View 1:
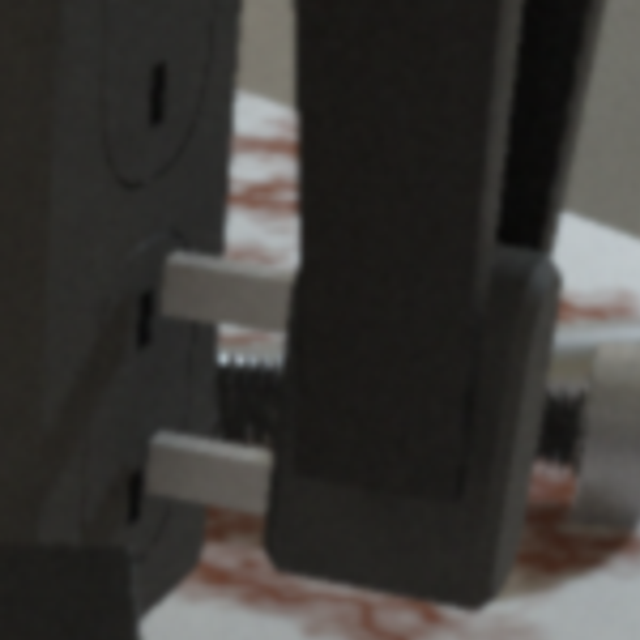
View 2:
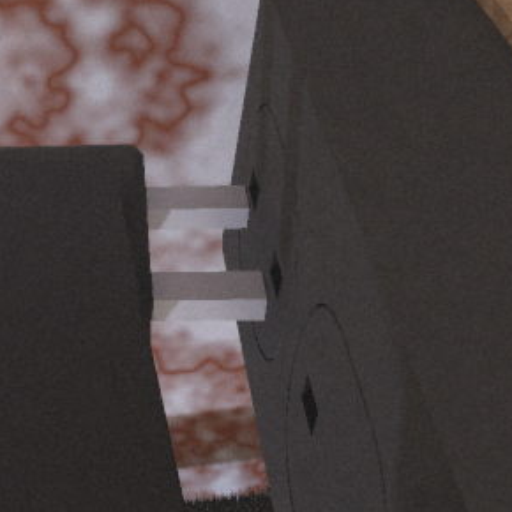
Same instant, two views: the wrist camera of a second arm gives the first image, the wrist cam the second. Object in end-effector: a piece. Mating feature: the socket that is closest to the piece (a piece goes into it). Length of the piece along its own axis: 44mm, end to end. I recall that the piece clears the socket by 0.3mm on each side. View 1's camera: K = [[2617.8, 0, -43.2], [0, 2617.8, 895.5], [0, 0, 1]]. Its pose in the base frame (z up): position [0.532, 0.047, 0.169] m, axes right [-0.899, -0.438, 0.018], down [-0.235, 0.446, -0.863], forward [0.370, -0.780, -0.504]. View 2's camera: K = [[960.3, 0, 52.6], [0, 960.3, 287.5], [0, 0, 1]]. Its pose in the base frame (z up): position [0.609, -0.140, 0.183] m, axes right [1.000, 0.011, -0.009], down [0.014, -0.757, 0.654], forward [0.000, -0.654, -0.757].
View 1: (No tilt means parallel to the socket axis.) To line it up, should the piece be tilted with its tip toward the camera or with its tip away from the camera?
Tilt it 4° with its tip away from the camera.

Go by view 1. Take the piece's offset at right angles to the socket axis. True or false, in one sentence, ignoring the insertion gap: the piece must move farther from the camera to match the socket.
True, it must move farther from the camera.

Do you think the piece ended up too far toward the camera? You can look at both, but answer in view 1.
Yes
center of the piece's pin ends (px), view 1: (156, 373)
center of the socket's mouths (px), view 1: (140, 409)
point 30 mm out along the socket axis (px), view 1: (381, 453)
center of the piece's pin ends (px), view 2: (257, 248)
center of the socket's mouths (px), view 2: (264, 229)
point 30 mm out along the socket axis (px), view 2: (74, 227)
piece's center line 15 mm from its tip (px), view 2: (158, 249)
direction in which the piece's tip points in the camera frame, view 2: [1.00, -0.01, -0.06]
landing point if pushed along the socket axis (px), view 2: (269, 248)
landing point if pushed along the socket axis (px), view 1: (141, 370)

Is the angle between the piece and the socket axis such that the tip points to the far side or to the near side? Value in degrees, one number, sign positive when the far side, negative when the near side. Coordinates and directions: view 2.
-3

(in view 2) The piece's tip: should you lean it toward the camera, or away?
away

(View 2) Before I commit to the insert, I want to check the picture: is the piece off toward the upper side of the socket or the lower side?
It's off toward the lower side in the picture.
